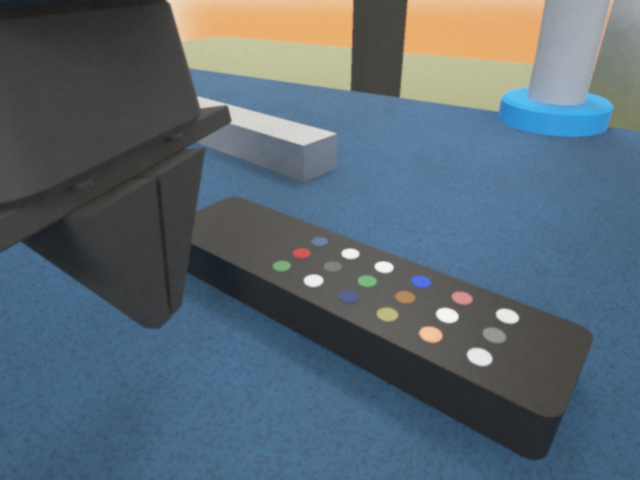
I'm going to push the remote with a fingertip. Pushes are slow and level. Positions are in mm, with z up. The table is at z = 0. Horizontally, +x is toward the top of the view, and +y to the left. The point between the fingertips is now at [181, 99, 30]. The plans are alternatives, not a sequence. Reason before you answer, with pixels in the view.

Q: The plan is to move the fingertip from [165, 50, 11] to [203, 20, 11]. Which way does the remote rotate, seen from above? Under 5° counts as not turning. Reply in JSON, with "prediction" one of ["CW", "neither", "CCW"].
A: Center of mass: [340, 289]
Path: [329, 406] to [412, 318]
Looking along the push, its line passes 32 mm right of the center of mass.
Pushing on the right turns it counterclockwise.
Answer: {"prediction": "CCW"}

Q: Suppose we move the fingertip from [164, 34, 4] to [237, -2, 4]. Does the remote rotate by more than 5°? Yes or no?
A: Center of mass: [340, 289]
Path: [384, 424] to [449, 278]
Looking along the push, its line passes 36 mm right of the center of mass.
Pushing on the right turns it counterclockwise.
Answer: Yes

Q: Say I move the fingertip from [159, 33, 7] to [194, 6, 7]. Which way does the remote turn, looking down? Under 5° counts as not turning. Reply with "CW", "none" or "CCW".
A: Center of mass: [340, 289]
Path: [389, 432] to [457, 344]
Looking along the push, its line passes 49 mm right of the center of mass.
Pushing on the right turns it counterclockwise.
Answer: CCW

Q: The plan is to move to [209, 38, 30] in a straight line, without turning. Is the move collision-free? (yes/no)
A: Path of the gripper's tip: [164, 318] to [361, 266]
Height above the table: 30 mm to 30 mm
Nothing is in the way.
Answer: yes

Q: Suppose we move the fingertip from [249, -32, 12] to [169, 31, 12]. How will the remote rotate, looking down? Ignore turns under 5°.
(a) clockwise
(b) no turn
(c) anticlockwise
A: Center of mass: [340, 289]
Path: [512, 249] to [393, 393]
Looking along the push, its line passes 44 mm left of the center of mass.
Pushing on the left turns it clockwise.
Answer: a

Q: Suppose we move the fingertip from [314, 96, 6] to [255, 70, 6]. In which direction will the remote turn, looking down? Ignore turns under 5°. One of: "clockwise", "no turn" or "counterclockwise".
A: Center of mass: [340, 289]
Path: [242, 199] to [283, 254]
Looking along the push, its line passes 10 mm right of the center of mass.
Pushing on the right turns it counterclockwise.
Answer: counterclockwise
